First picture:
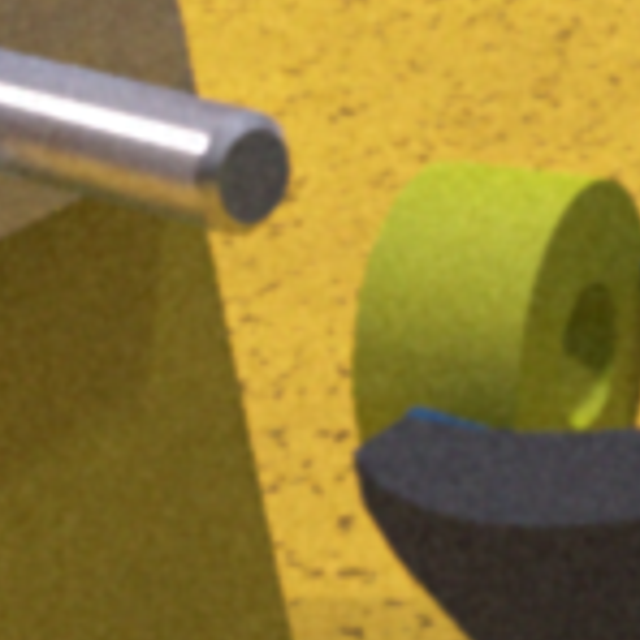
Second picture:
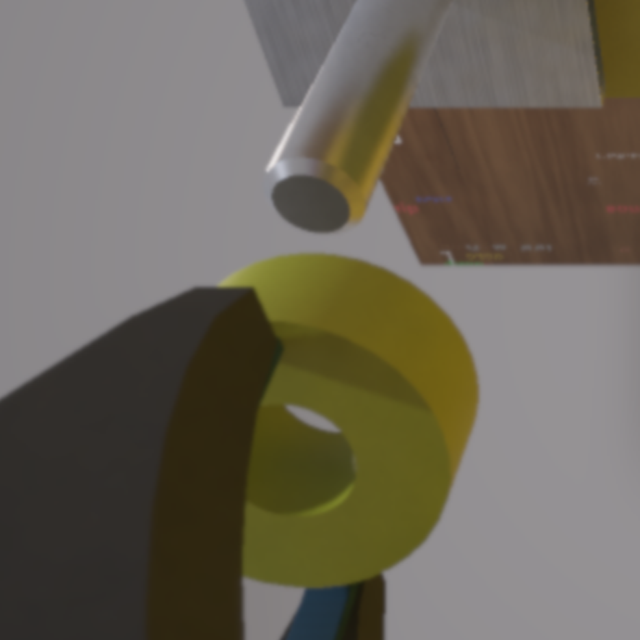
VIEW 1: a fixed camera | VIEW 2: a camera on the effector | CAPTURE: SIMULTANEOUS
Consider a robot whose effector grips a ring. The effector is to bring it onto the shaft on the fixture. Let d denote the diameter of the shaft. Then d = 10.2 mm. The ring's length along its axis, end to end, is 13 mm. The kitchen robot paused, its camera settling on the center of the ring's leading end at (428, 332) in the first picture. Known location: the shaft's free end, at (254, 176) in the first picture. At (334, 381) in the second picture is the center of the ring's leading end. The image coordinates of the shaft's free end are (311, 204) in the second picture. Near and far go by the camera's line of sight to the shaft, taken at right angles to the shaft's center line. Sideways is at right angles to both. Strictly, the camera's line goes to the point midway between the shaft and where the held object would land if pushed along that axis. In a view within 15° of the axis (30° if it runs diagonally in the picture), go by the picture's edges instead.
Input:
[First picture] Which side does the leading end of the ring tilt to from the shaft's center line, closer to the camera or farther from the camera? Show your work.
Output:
If it were straight, the ring would be seen about 49° from end-on
It's seen about 65° from end-on
Its rear end leans 65 - 49 = 16° farther from the camera, so its leading end points closer to the camera
Answer: Closer
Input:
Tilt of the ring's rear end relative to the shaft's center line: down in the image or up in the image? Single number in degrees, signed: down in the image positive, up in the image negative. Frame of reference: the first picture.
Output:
-7
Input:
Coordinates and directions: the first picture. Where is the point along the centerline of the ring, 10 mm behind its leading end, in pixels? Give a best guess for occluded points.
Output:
(552, 349)
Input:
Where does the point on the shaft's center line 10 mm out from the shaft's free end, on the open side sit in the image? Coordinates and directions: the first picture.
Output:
(345, 199)
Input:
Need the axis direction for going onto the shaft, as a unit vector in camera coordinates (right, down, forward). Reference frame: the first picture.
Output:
[-0.78, -0.23, 0.58]
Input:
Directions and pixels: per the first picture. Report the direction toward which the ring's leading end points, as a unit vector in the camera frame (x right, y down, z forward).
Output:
[-0.94, -0.13, 0.32]
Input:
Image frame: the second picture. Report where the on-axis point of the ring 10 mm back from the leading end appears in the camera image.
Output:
(299, 442)
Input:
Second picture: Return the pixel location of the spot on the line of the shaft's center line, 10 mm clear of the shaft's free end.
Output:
(279, 271)
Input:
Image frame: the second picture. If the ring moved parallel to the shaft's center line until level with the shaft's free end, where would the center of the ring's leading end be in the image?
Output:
(391, 232)
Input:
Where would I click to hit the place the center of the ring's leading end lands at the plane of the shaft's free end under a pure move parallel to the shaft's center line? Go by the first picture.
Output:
(237, 277)
